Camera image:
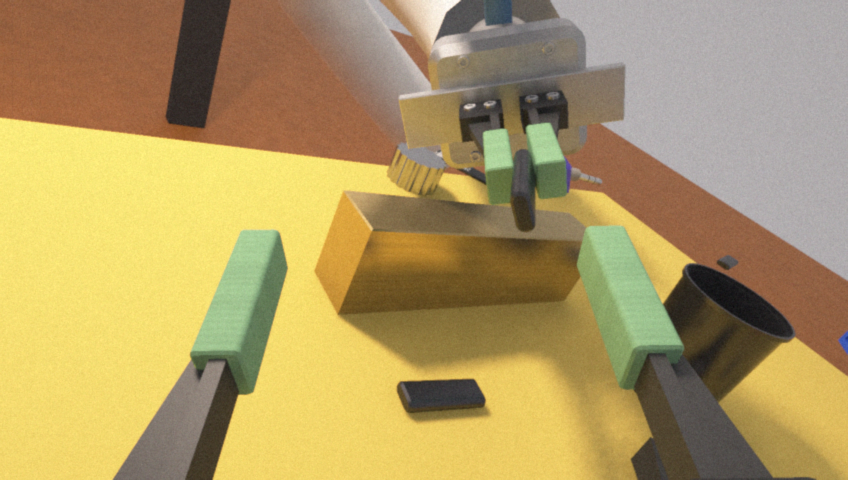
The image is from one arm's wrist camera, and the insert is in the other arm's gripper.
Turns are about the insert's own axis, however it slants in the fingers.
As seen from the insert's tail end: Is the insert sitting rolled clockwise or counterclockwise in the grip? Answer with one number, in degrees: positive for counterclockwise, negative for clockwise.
-7.3
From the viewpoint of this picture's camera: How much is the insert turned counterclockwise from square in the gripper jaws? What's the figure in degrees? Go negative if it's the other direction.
+7.3
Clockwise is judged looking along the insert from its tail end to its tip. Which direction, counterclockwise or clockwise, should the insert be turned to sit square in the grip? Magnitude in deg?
counterclockwise, 7.3°
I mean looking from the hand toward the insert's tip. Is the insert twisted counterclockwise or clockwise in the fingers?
clockwise
